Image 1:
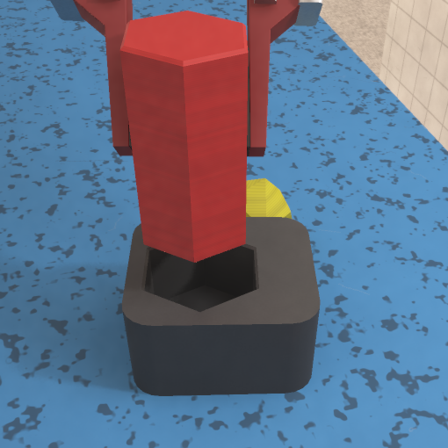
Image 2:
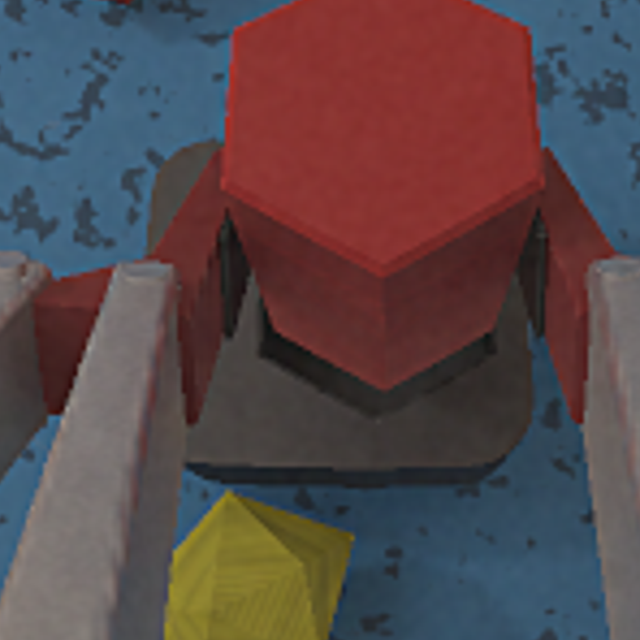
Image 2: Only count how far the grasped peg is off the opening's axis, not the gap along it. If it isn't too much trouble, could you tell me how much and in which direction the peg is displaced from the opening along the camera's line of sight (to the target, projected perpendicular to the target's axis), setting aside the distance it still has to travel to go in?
1.6 mm toward the camera
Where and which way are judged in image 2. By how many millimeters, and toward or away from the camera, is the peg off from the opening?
1.6 mm toward the camera.
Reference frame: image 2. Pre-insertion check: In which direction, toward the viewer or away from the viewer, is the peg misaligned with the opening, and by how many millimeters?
Toward the viewer, 1.6 mm
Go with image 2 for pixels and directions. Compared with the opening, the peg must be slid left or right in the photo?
Left
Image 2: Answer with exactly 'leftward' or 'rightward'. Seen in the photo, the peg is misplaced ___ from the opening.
rightward
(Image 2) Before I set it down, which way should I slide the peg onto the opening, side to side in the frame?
Left
